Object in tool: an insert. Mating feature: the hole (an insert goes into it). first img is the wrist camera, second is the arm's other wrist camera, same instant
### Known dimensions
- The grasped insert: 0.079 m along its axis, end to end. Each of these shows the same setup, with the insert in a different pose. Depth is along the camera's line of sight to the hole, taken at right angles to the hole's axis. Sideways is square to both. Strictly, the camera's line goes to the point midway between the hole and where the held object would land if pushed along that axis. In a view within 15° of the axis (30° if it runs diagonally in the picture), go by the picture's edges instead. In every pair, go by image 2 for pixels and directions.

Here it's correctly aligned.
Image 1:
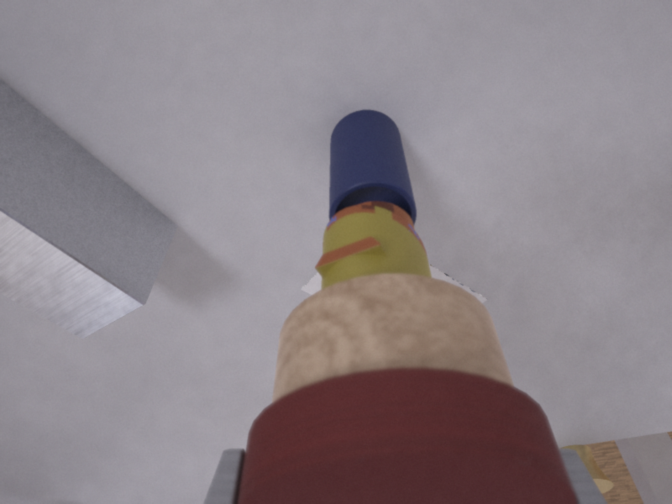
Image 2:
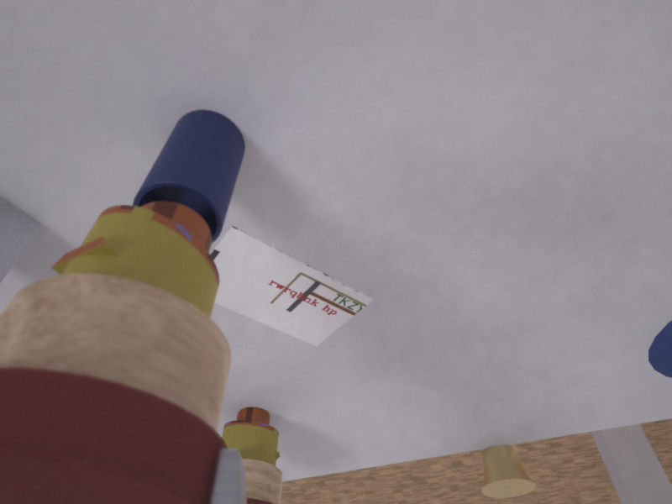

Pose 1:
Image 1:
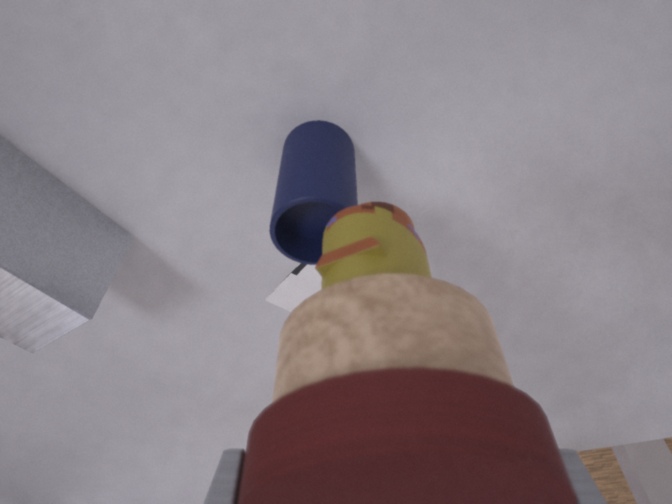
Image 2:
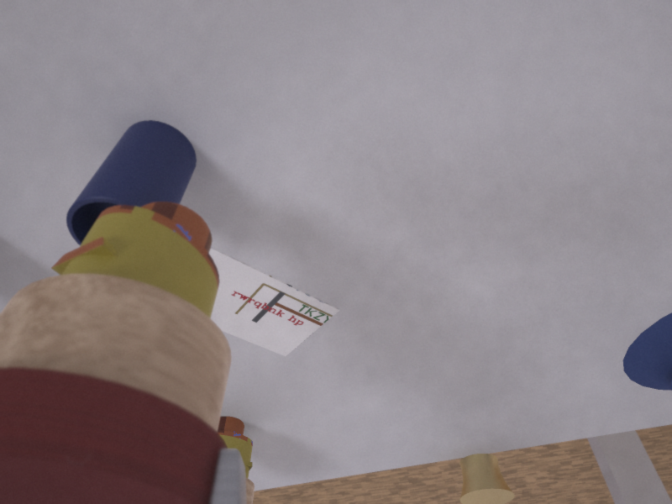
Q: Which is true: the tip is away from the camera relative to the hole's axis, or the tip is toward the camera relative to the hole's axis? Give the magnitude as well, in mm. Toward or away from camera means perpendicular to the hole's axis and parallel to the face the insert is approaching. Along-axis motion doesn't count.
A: toward, 11.1 mm

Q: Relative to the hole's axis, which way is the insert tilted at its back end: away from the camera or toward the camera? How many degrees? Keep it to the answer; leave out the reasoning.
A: 0°

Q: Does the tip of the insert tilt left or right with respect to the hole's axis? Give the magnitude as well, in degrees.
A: 0°

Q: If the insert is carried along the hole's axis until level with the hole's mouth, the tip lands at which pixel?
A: (172, 231)

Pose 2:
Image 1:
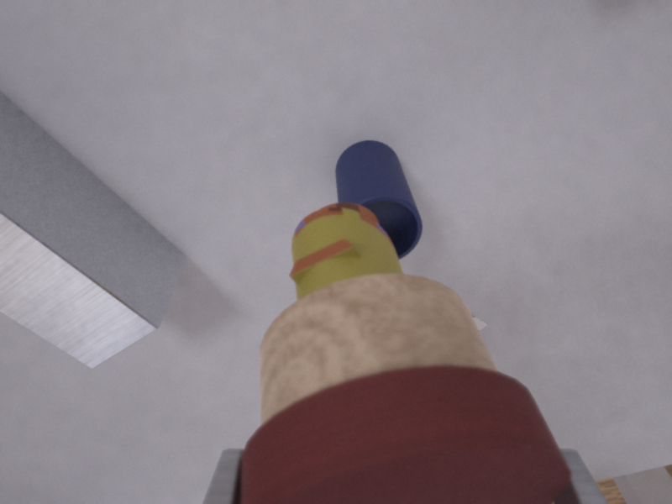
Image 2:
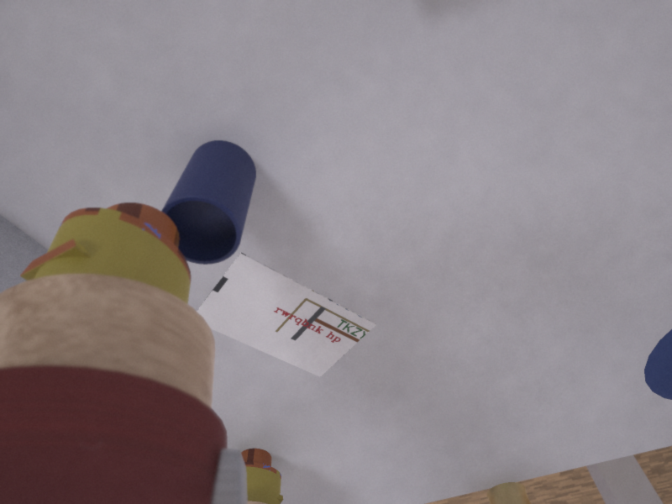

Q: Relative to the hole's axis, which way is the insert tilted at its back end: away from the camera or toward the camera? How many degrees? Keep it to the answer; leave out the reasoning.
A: away, 3°

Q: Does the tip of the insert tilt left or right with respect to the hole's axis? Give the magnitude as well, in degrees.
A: left, 9°

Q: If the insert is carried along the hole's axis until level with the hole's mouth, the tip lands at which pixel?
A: (149, 212)

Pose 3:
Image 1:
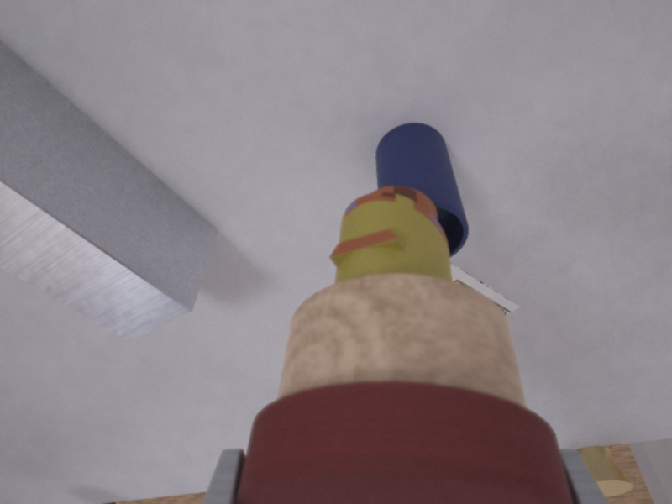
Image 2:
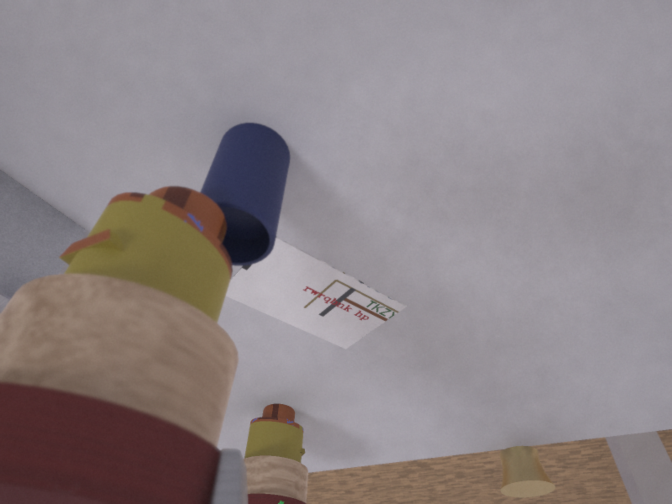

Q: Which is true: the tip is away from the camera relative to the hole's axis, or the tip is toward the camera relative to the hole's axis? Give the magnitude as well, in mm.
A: toward, 5.9 mm

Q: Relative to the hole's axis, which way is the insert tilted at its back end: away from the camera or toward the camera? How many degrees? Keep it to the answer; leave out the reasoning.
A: away, 4°

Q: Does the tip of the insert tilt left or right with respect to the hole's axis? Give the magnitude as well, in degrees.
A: right, 1°

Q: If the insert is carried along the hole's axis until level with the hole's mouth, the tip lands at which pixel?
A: (189, 208)

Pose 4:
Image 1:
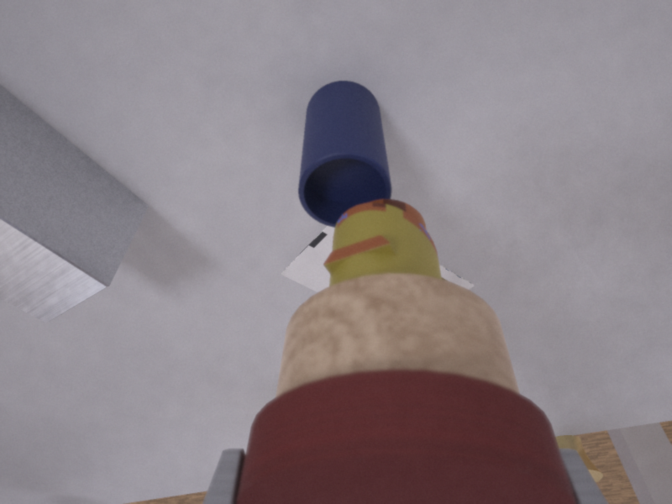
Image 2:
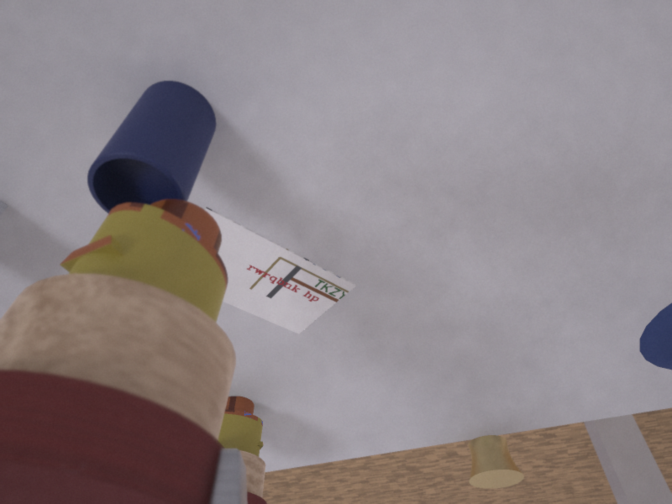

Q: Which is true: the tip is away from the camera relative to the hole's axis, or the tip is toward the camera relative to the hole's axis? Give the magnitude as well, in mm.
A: away, 1.8 mm

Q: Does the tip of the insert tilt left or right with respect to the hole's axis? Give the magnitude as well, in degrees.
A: right, 2°

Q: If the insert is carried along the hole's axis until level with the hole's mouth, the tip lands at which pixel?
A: (186, 219)
